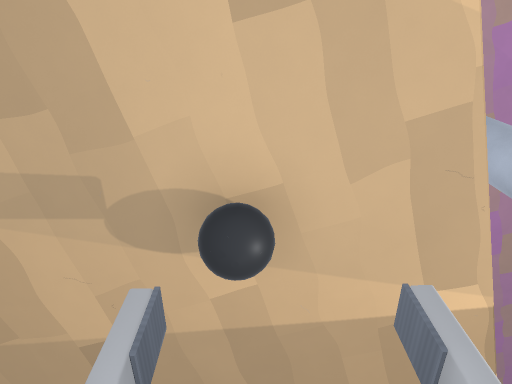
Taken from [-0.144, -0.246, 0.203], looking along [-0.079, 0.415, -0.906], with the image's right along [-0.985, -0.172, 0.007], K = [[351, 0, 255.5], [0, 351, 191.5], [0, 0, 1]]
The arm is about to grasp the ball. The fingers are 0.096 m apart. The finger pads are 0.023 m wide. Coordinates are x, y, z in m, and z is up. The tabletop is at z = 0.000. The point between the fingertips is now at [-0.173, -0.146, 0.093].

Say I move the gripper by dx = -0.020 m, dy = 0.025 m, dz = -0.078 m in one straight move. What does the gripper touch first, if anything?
The ball

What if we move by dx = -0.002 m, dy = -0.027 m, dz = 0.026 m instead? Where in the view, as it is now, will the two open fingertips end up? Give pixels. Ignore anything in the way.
[157, 303] and [465, 300]

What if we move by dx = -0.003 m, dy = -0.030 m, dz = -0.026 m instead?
[187, 215] and [404, 212]
